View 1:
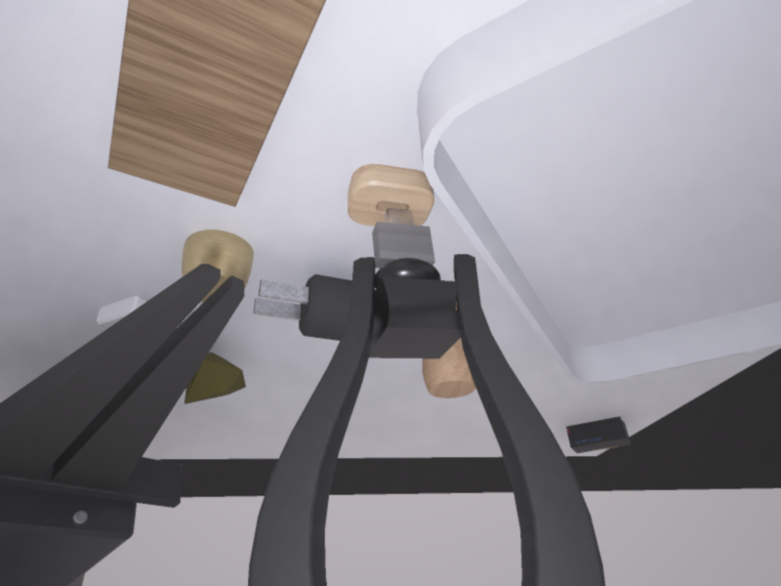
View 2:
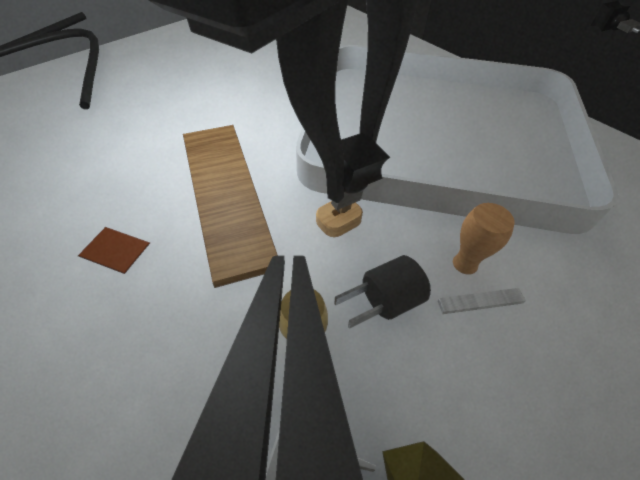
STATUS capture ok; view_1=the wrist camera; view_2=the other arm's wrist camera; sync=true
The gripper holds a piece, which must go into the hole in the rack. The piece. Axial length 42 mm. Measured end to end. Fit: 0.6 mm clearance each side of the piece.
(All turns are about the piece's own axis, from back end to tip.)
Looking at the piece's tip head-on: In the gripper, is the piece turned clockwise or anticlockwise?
Anticlockwise
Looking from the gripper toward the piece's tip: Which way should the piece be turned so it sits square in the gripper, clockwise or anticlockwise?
Anticlockwise
